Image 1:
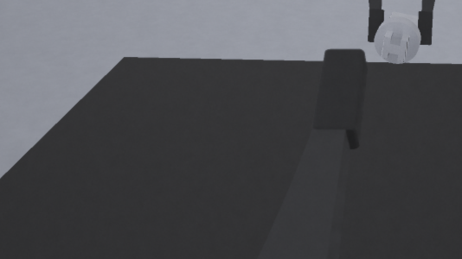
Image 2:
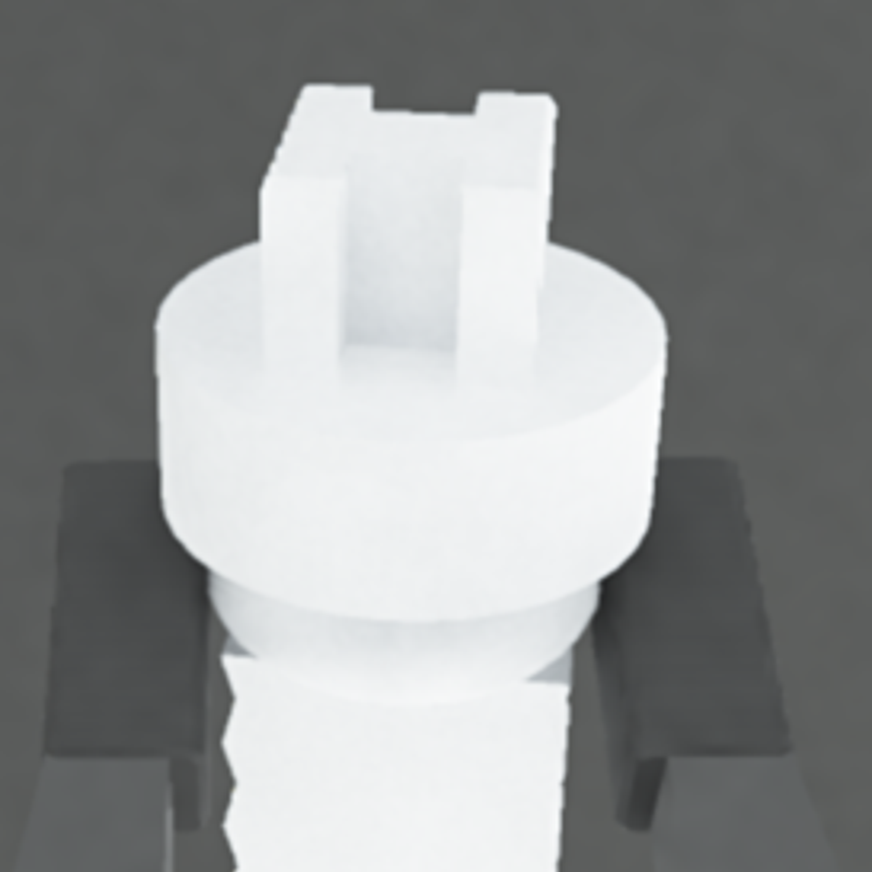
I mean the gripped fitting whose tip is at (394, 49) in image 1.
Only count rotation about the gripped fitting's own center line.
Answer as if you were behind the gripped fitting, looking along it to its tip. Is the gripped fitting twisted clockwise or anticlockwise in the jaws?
anticlockwise
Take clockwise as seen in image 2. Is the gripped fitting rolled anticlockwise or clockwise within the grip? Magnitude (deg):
clockwise, 9.2°
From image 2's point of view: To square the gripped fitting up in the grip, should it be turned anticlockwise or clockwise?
anticlockwise
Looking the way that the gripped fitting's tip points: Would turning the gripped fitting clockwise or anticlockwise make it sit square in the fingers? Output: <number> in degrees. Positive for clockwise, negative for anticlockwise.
9.2
